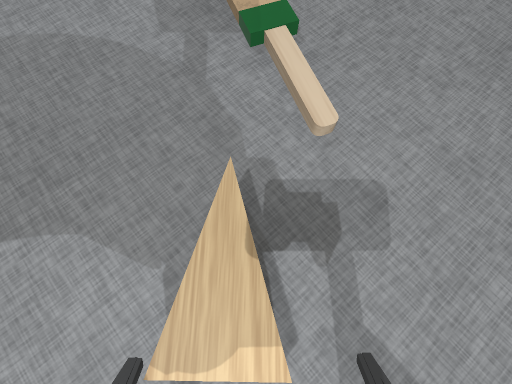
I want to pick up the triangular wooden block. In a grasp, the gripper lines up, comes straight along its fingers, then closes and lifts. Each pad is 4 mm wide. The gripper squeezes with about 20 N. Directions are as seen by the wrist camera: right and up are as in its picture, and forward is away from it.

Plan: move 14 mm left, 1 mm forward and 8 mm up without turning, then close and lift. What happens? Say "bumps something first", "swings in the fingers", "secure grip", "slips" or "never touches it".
slips

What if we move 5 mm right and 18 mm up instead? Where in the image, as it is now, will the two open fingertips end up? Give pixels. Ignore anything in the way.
(156, 316) and (369, 312)

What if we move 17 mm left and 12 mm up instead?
(102, 332) and (316, 328)
